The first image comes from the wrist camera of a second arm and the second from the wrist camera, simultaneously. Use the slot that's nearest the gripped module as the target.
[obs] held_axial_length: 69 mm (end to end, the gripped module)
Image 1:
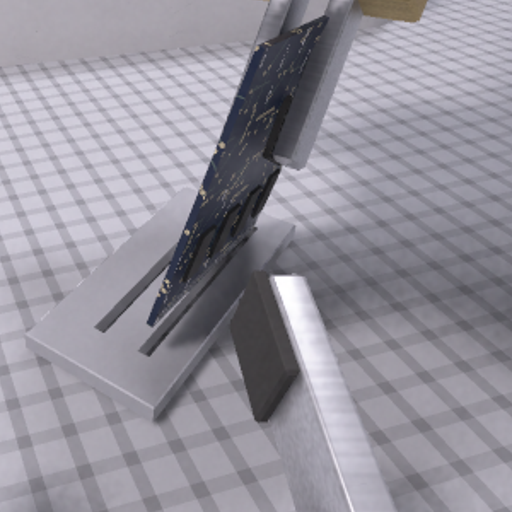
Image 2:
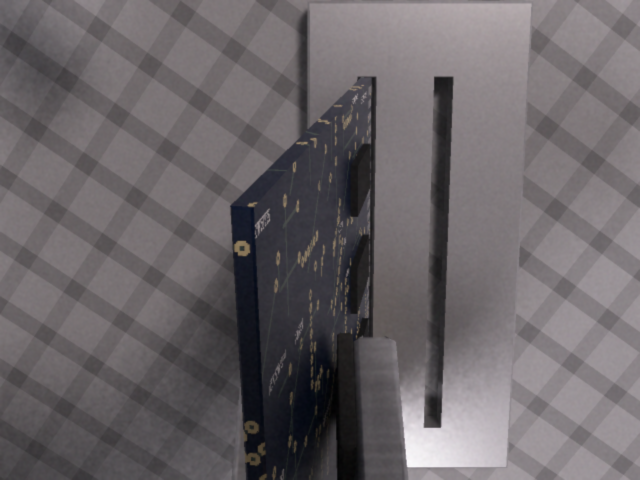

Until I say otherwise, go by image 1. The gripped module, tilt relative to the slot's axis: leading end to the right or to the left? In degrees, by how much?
Left, 13 deg
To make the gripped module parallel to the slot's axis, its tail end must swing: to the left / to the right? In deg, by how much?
Left, 13 deg
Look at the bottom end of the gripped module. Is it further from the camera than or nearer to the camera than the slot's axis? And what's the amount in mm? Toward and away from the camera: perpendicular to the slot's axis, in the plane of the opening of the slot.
Nearer, 1 mm
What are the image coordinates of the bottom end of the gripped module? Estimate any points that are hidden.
(205, 271)
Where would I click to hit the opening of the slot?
(204, 282)
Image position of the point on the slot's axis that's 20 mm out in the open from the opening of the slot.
(212, 223)
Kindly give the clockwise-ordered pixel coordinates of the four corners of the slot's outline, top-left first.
(247, 224), (258, 227), (149, 357), (137, 351)
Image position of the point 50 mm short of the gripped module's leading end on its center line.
(279, 103)
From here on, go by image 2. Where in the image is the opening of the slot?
(364, 260)
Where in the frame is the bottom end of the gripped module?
(364, 262)
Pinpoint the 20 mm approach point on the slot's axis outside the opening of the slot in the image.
(373, 290)
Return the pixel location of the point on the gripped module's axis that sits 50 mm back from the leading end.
(307, 437)
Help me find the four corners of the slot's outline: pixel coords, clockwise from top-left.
(357, 76), (376, 76), (371, 428), (353, 428)
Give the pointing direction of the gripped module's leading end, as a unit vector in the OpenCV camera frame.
[0.18, -0.33, 0.93]
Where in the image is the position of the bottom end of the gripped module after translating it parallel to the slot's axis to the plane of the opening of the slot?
(363, 256)
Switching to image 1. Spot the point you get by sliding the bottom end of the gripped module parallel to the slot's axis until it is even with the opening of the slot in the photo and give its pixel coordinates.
(204, 284)
